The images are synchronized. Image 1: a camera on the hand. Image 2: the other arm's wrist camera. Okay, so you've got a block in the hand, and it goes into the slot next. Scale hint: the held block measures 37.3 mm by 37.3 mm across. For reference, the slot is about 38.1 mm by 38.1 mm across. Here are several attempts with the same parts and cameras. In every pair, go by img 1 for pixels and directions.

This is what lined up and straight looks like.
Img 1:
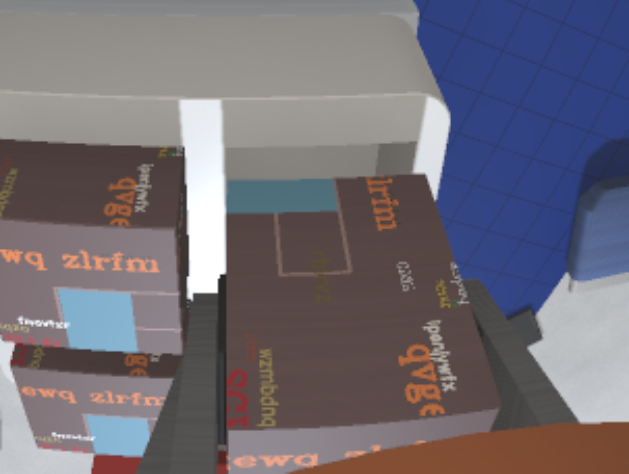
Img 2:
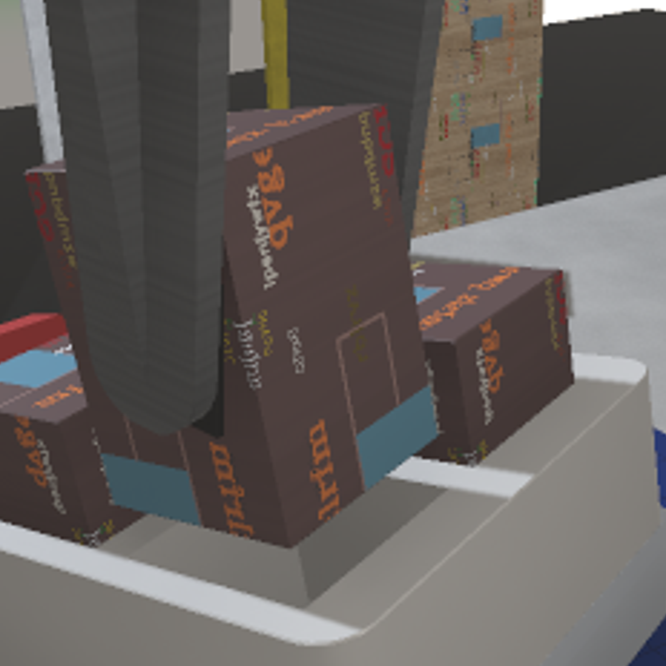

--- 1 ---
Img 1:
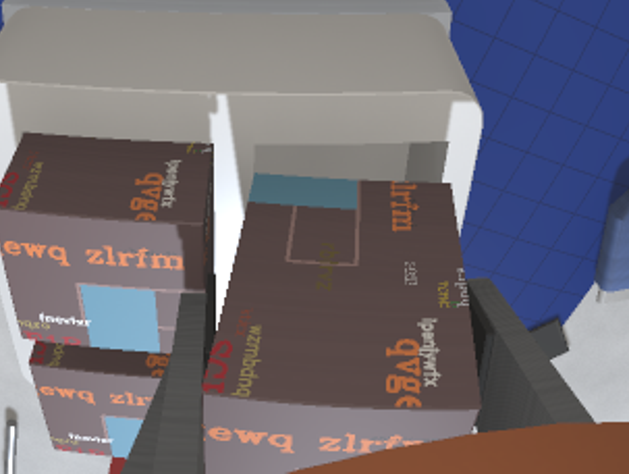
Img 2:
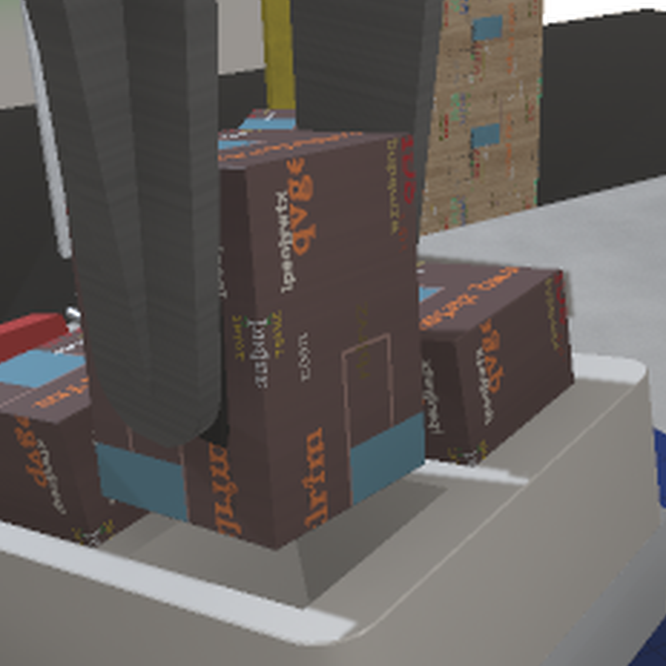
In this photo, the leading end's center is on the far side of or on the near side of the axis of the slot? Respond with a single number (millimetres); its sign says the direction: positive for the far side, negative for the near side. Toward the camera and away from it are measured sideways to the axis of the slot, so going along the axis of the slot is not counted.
3.4
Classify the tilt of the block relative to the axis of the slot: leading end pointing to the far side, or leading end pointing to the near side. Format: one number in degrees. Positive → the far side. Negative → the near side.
4
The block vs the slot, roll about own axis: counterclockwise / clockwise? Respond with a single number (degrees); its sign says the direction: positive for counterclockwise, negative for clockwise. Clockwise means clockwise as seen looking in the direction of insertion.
0
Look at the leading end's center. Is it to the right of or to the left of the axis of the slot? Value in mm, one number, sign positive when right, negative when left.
-0.9
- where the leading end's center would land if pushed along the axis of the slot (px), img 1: [342, 228]

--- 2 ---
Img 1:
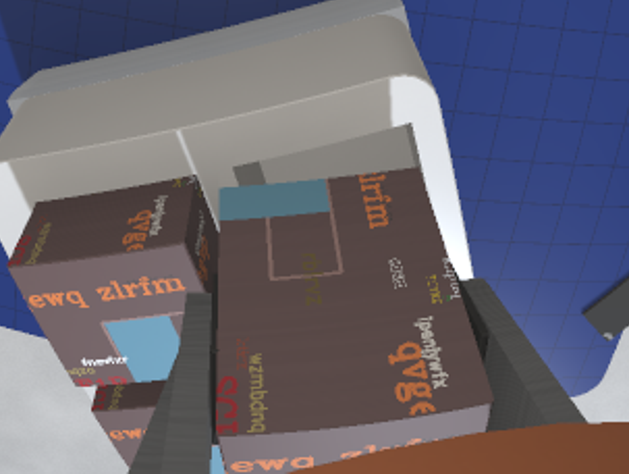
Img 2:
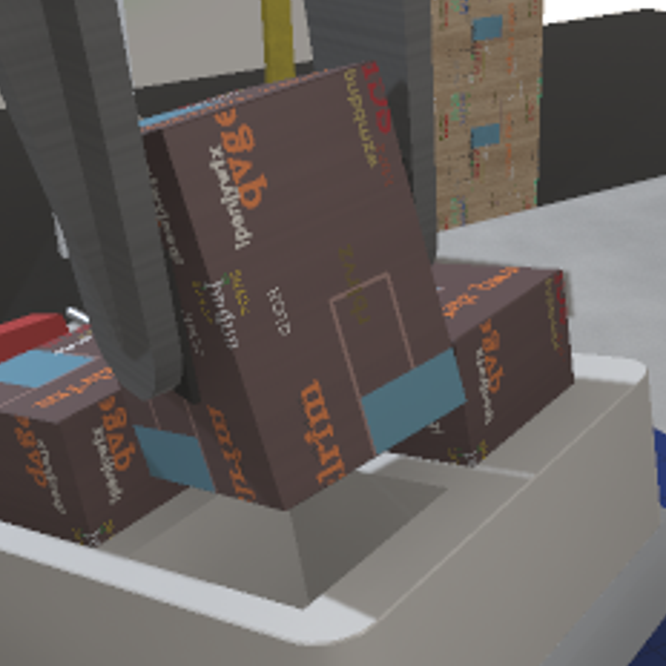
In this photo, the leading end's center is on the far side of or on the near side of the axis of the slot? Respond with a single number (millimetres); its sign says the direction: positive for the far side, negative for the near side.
-2.9
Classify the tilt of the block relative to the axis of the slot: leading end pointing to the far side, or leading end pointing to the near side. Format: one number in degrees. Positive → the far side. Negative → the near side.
-7
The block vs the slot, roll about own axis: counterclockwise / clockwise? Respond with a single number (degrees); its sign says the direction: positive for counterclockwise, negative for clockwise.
-11
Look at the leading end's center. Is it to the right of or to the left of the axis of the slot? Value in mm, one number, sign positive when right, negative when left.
-4.6
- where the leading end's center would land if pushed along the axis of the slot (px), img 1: [319, 208]

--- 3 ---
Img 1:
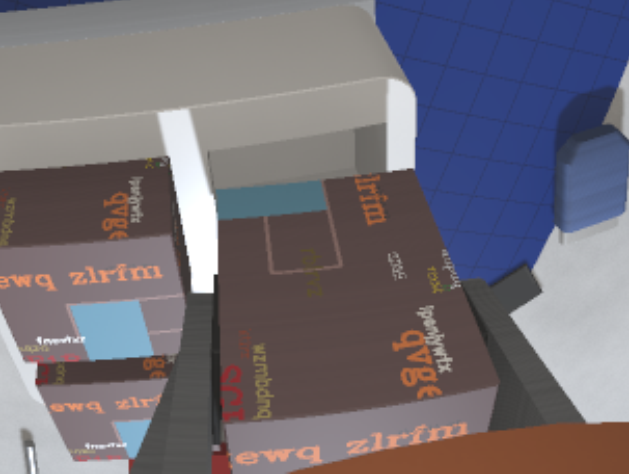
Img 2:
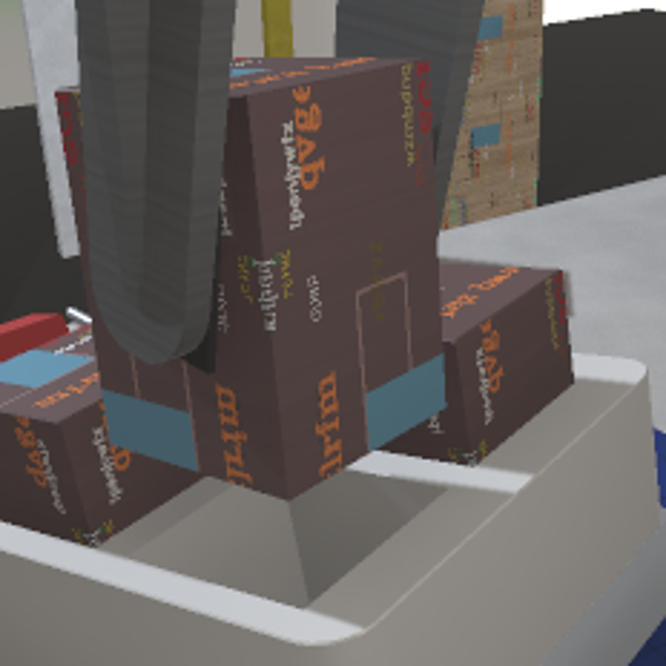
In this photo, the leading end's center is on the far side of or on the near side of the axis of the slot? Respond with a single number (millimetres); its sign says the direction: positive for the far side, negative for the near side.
-2.5
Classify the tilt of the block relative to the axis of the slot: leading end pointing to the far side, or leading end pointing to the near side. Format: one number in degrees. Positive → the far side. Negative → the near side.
4
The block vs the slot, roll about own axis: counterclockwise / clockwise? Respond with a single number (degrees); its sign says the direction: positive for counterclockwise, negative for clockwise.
-2
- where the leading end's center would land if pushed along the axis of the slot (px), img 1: [302, 195]

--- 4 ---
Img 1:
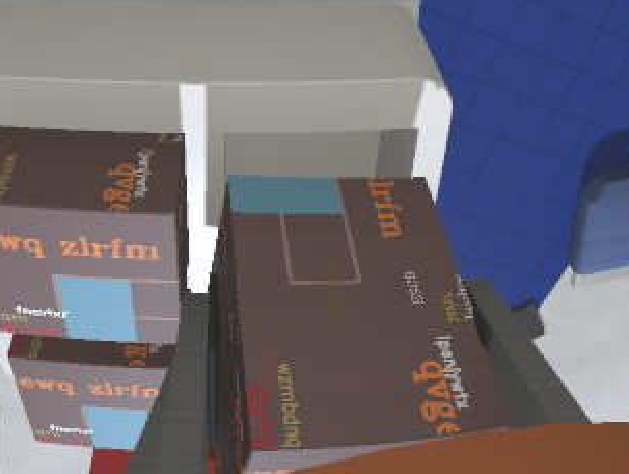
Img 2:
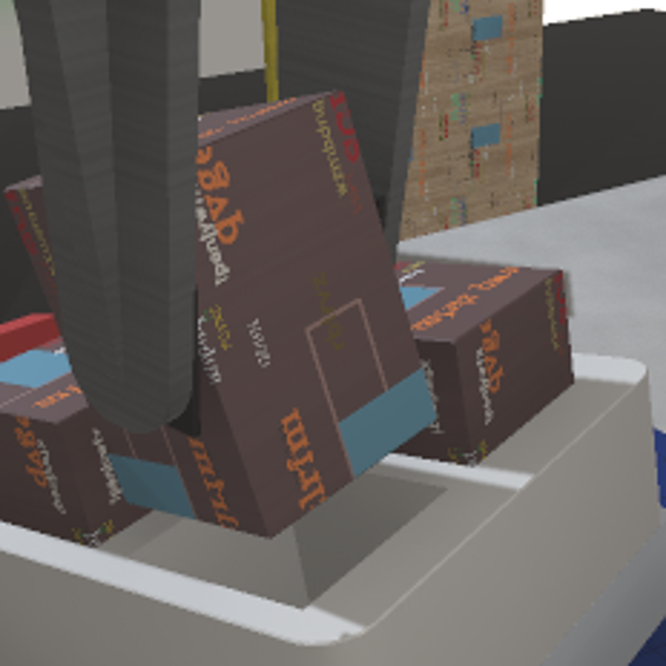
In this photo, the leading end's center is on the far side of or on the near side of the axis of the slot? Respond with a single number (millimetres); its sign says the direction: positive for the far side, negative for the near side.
0.9
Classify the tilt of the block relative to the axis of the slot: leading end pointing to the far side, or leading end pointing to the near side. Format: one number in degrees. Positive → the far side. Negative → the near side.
-6
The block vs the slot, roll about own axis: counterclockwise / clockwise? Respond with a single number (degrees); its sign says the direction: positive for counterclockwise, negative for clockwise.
-7
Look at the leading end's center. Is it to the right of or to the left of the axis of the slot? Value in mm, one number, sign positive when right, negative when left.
-2.5
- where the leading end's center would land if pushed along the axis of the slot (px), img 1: [306, 208]

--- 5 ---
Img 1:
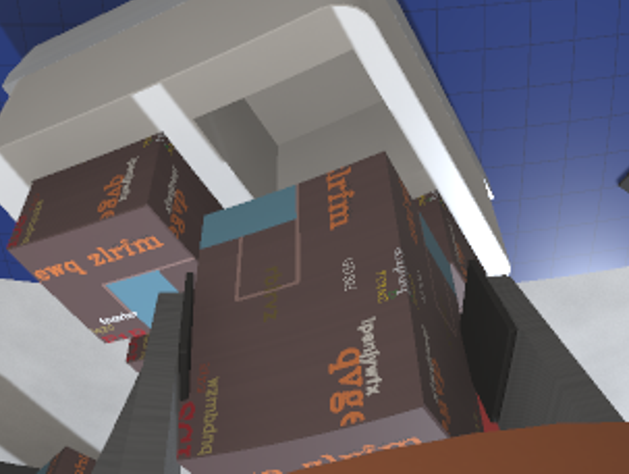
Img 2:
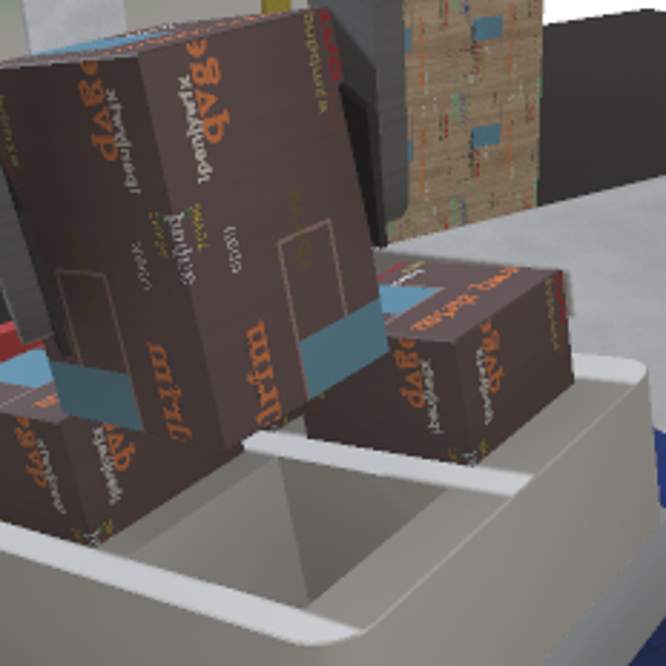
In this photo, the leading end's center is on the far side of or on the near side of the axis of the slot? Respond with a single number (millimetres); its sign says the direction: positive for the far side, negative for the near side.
6.3
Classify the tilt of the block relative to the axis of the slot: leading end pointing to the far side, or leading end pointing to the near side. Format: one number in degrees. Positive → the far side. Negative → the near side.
0
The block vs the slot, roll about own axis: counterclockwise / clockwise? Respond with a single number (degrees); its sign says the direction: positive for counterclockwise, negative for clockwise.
-2
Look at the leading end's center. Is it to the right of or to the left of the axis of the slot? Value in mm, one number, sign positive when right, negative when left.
3.0
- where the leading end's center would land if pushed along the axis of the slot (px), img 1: [327, 166]
